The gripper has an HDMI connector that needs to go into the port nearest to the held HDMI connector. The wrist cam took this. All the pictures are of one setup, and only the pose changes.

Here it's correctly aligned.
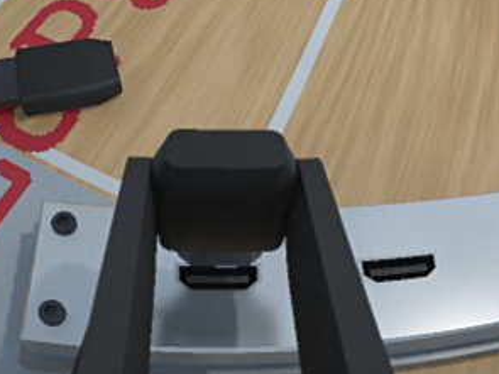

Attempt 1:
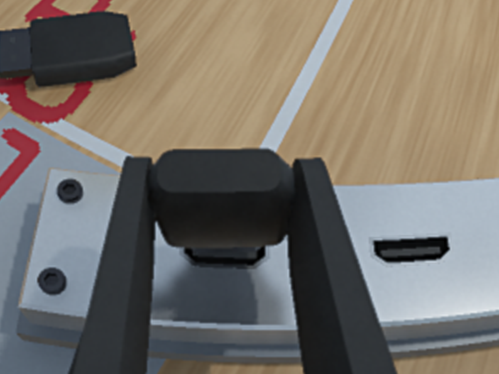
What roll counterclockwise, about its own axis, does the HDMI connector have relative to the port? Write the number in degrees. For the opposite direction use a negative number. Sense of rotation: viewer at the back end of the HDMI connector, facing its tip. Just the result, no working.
+3
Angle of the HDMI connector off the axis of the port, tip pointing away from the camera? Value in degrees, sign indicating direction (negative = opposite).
+10
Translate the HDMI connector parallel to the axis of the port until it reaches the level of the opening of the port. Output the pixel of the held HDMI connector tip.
(224, 252)

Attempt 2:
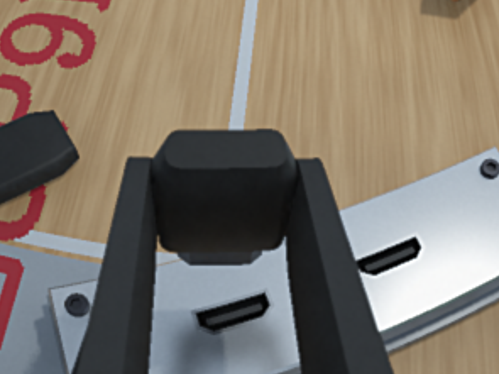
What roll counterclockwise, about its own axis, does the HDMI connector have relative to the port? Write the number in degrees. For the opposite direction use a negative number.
-16
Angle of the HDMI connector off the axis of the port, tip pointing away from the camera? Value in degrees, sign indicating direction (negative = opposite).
-1
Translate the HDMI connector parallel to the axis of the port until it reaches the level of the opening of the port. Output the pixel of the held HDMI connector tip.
(222, 296)

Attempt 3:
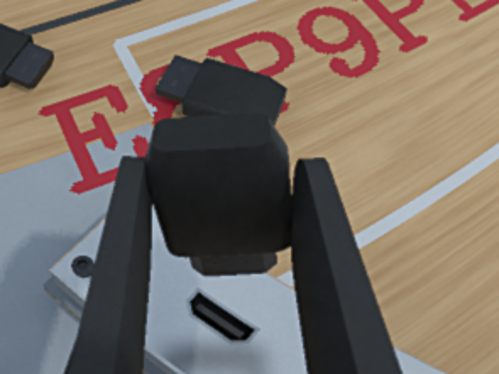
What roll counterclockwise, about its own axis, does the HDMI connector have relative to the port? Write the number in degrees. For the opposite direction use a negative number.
+38
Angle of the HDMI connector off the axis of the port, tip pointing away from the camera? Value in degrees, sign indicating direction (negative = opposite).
-7
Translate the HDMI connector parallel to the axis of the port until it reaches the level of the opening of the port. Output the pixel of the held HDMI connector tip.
(228, 318)

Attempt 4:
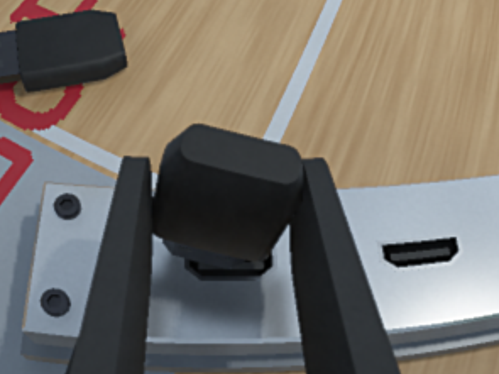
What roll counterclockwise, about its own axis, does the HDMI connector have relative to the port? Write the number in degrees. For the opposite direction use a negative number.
-12
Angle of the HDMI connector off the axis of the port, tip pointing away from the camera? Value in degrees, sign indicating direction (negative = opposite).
-1
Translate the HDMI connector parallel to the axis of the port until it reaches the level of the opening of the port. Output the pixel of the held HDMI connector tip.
(203, 258)

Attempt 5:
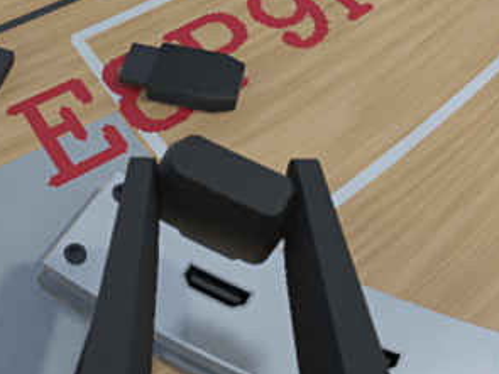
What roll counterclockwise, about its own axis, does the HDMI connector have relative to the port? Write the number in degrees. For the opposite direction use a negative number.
+3
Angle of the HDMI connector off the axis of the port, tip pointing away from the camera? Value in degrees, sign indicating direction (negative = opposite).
+11
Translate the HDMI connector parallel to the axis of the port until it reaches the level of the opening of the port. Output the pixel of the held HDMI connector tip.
(210, 294)

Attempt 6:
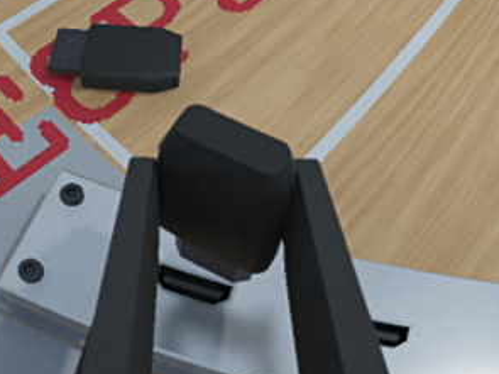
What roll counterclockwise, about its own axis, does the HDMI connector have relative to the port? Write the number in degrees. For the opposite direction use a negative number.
-11
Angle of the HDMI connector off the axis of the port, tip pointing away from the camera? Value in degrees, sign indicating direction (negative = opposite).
-6
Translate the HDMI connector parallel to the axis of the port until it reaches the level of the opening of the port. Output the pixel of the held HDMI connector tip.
(212, 289)
